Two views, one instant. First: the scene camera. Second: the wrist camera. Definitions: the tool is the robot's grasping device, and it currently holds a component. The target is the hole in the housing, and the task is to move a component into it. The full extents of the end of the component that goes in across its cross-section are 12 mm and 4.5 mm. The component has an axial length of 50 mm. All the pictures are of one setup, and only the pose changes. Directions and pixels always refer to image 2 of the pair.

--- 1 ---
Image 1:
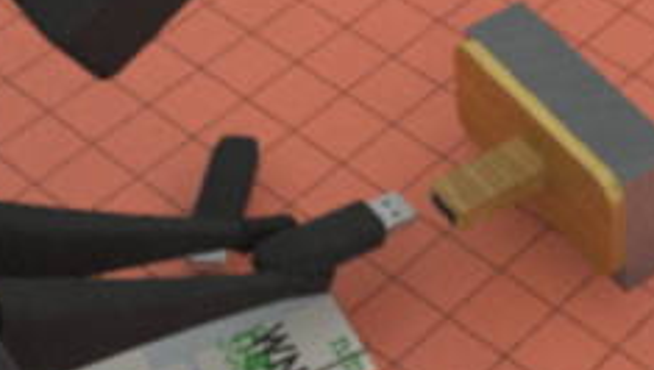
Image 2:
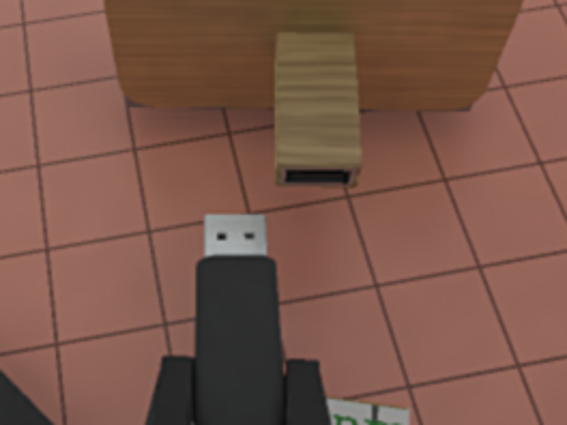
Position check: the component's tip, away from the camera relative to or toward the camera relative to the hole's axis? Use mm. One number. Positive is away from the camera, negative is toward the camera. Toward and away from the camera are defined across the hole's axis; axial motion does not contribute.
9.8
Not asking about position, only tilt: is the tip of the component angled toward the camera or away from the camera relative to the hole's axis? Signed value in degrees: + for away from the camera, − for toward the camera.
10
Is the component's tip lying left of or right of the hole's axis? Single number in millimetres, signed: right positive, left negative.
-15.9
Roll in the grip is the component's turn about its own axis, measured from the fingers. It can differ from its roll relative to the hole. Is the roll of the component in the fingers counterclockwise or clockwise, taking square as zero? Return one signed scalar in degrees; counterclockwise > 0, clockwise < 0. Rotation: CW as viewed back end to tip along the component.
0
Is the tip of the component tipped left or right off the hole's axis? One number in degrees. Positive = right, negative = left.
-3

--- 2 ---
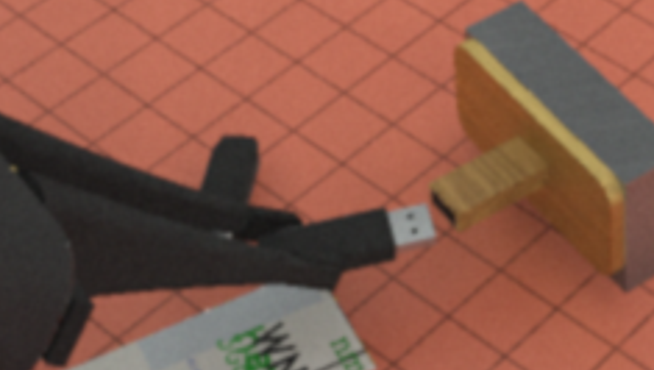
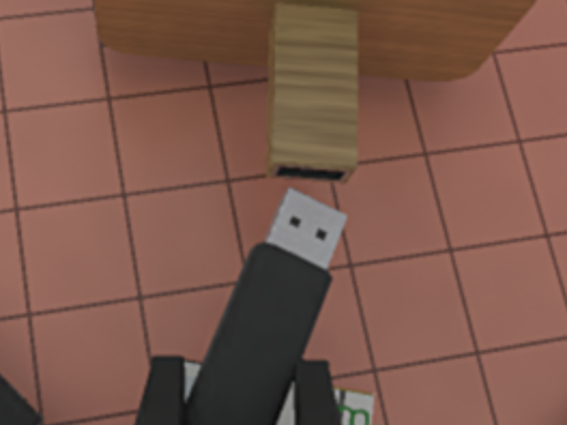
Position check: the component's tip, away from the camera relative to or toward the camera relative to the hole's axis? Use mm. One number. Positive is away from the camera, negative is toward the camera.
2.2
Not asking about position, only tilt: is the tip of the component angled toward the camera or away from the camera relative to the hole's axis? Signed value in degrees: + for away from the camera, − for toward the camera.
5
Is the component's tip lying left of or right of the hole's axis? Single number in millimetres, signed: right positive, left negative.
0.9
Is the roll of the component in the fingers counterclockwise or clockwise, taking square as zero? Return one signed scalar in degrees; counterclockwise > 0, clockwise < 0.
-16
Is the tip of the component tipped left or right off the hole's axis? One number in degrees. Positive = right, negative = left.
19

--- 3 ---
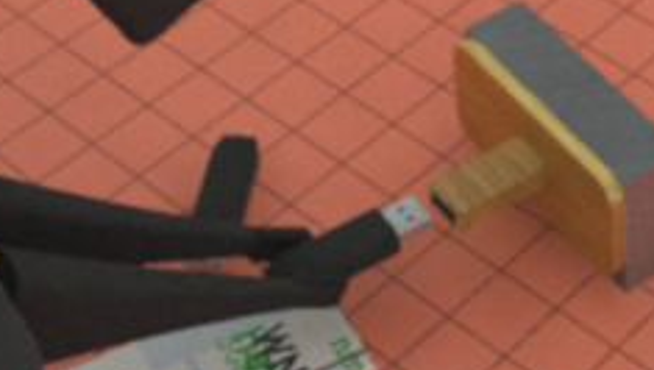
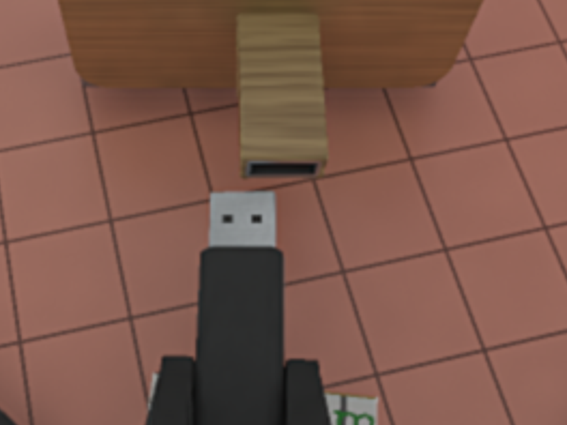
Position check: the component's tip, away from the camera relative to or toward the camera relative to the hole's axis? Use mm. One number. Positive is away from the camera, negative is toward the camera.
4.9
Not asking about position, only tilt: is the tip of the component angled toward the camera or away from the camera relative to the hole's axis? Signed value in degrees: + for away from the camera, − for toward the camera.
-1
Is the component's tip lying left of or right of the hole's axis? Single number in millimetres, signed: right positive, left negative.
-7.5
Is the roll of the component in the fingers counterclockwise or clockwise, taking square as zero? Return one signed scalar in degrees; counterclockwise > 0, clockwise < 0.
4
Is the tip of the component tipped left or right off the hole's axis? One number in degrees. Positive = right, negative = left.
2

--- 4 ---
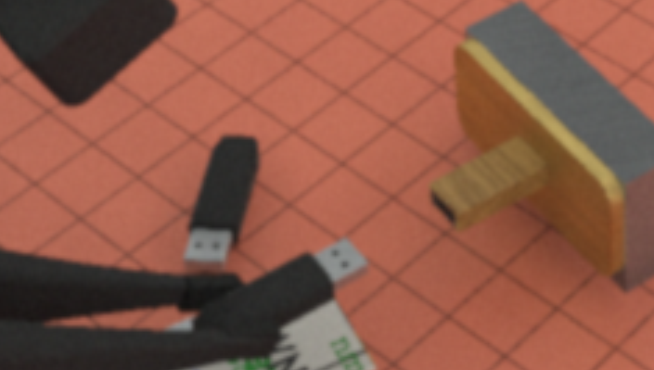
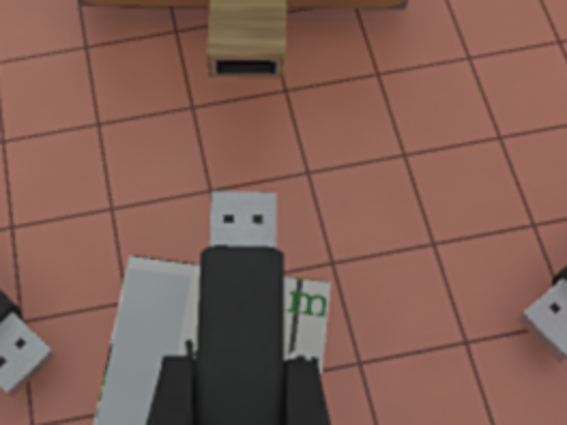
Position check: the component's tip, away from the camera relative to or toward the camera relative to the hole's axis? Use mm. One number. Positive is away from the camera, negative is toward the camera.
0.0
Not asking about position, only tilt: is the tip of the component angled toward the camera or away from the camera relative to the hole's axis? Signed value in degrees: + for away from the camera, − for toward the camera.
0
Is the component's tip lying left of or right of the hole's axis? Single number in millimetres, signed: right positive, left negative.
0.0
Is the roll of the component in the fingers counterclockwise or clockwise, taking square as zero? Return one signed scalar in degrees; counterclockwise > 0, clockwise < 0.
0
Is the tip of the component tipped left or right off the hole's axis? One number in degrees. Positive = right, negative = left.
0

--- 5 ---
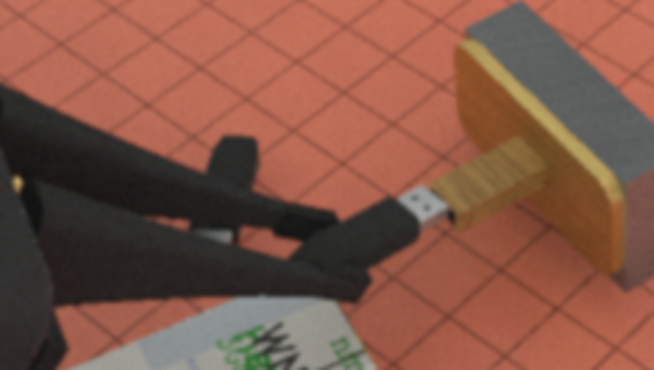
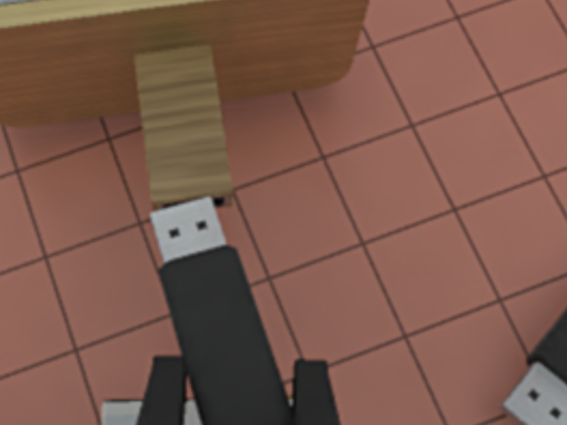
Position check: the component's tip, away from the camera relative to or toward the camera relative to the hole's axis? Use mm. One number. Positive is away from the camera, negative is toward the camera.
-1.8
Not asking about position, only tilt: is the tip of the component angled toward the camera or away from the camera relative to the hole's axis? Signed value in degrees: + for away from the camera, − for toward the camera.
10
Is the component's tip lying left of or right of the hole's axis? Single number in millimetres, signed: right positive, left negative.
-2.5
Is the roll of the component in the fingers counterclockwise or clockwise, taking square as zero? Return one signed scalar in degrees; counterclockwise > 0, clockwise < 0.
2
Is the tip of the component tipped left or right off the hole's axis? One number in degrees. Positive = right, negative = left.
-9
